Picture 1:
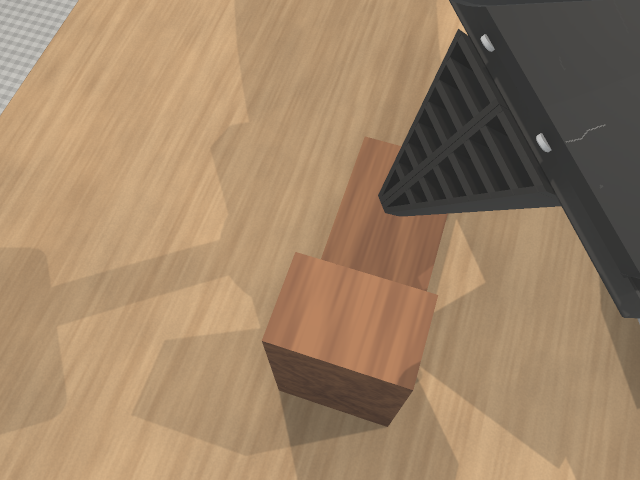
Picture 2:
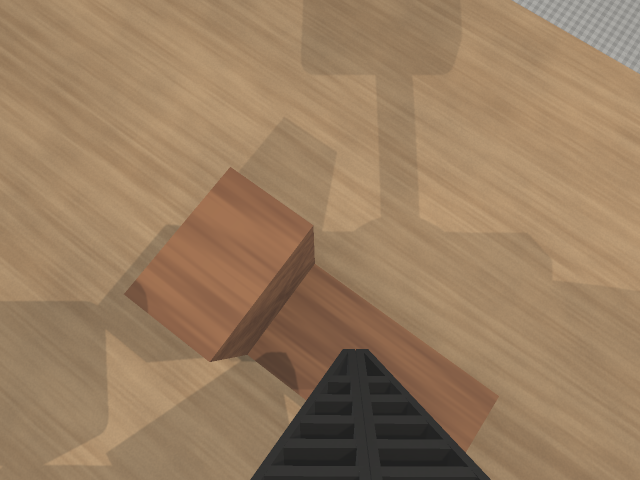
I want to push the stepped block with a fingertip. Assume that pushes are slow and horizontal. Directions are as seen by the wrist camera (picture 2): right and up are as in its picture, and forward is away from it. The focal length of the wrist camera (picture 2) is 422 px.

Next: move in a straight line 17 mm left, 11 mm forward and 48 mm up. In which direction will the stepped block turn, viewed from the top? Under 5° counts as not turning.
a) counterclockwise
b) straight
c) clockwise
a

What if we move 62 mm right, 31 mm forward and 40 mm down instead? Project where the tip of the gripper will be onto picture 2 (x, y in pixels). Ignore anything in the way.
(527, 450)

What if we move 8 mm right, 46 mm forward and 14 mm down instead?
(366, 363)
